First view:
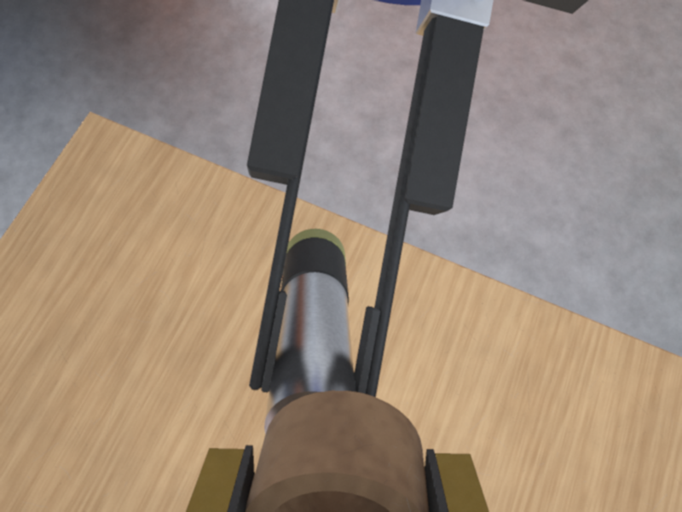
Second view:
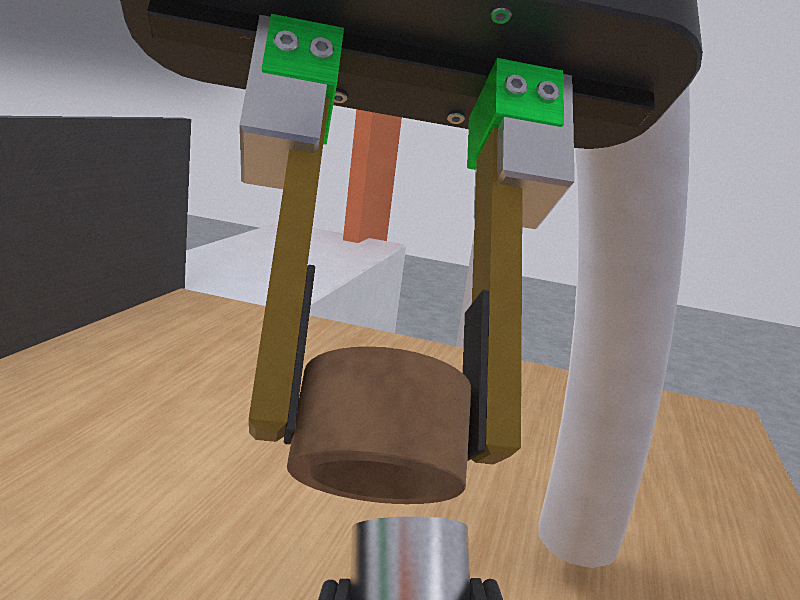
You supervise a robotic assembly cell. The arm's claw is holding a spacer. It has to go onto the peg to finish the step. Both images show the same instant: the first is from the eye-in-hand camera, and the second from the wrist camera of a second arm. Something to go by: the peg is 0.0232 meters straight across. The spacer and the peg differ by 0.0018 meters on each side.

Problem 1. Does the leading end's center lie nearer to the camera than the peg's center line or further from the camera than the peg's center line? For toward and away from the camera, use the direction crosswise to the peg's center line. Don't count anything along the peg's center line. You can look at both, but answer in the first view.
Nearer

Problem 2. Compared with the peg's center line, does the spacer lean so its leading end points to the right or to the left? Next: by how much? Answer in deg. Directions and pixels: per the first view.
Right, 6°

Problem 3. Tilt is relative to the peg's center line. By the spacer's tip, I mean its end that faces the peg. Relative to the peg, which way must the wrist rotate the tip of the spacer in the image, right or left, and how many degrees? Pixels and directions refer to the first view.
Left, 6 degrees
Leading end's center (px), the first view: (342, 450)
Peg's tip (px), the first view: (311, 427)
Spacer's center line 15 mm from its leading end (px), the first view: (337, 509)
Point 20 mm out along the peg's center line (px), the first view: (310, 499)
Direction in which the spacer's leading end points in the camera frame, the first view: [0.07, -0.45, 0.89]
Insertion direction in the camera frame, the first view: [-0.04, -0.44, 0.90]
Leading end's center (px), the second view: (375, 481)
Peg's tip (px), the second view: (409, 528)
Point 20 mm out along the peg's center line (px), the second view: (409, 431)
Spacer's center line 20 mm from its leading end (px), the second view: (386, 389)
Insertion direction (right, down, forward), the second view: [0.00, 0.89, -0.46]
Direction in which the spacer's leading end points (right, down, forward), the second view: [-0.10, 0.87, -0.48]
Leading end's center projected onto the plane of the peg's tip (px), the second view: (375, 525)
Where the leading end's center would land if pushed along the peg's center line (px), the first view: (341, 422)

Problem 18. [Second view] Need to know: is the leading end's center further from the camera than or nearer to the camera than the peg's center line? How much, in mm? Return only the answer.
Nearer, 2.8 mm

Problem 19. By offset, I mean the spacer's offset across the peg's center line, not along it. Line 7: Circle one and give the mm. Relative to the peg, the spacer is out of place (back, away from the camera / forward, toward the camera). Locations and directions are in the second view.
Forward, toward the camera, 2.8 mm

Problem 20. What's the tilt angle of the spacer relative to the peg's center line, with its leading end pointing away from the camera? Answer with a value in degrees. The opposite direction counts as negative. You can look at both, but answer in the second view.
-1

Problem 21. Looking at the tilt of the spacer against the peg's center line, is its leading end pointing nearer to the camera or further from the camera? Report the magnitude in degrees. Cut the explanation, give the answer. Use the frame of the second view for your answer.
Nearer, 1°
